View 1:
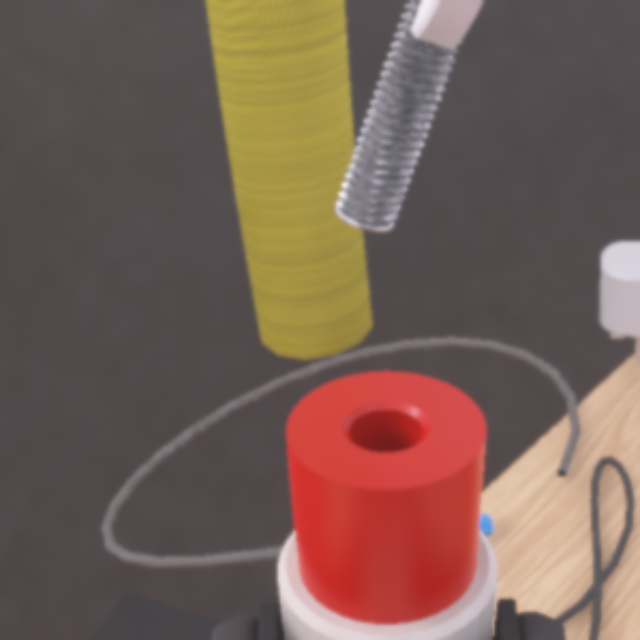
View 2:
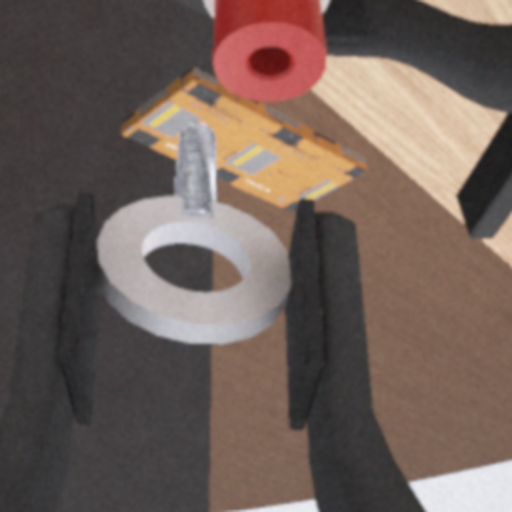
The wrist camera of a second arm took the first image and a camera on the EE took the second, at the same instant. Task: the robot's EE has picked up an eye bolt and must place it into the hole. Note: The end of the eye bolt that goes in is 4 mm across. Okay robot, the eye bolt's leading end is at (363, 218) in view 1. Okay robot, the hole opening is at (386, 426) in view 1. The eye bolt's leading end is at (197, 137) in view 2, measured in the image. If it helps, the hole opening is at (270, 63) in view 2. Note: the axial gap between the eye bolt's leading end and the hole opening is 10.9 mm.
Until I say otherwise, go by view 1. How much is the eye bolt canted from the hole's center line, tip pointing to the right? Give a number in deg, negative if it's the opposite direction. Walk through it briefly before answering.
Tip at (363, 218)
10 mm back along its center line: (414, 74)
If it were straight, that would be at (363, 69)
The difference has a component of 52.0 px to the right
At about 16.72 px/mm, that's 52.0 / 16.72 = 3.1 mm
Its back end leans asin(3.1 / 10) = 18° that way, so its tip points to the left
So: -18

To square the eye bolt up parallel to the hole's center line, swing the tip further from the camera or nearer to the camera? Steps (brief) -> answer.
If it were straight, the eye bolt would be seen about 66° from end-on
It's seen about 69° from end-on
Its back end leans 69 - 66 = 3° further from the camera, so its tip points nearer to the camera
So: Further

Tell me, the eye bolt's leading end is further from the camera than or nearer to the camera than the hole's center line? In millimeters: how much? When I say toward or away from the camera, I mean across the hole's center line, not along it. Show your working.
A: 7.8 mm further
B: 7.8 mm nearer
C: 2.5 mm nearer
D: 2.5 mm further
View 1: tip at (363, 218), hole at (386, 426)
View 2: tip at (197, 137), hole at (270, 63)
Let g be the gap along the axis, d the offset away from view 1's camera, and s the offset to the right in view 1
s ≈ -1.3 mm
In view 1 it looks 13.3 mm out along the axis: 0.81 g + 0.59 d + 0.01 s = 13.3
In view 2 it looks -7.9 mm across the axis (right is positive): -0.97 d + 0.24 s = -7.9
Solving: g = 10.7 mm, d = 7.8 mm
So: A
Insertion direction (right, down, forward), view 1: [-0.04, 0.76, 0.65]
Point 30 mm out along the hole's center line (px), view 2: (279, 299)
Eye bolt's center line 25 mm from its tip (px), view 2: (192, 300)
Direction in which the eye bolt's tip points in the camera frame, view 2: [-0.02, -0.50, 0.86]
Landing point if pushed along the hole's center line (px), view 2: (199, 62)
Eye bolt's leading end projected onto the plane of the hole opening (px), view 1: (365, 360)

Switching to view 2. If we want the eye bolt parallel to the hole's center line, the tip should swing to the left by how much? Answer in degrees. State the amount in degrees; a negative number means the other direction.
-1
